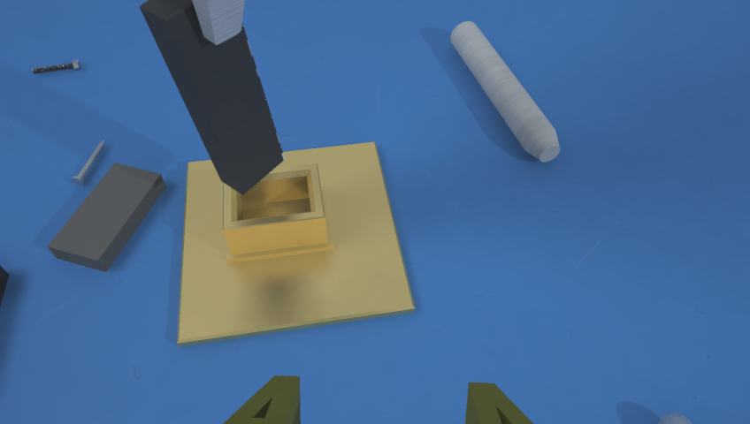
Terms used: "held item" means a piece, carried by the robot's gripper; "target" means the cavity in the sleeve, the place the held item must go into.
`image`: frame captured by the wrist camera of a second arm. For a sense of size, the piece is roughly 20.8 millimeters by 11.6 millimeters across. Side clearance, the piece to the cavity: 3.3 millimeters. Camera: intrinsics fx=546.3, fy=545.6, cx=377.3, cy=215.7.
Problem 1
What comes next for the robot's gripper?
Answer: Tilt the piece's tail end 5° right, pivoting on its tip. Turn it 41° clockwise, as seen from its tail end. Move the piece 4.7 mm right. Then push it straight in.
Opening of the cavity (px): [272, 194]
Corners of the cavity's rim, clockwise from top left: [235, 180], [306, 172], [310, 208], [236, 217]
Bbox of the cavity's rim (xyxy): [235, 172, 310, 217]
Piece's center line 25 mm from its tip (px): [233, 119]
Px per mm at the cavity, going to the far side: 2.0
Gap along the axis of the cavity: 14.1 mm
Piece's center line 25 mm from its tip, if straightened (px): [241, 118]
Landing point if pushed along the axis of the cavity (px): [260, 196]
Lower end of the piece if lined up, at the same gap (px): [267, 169]
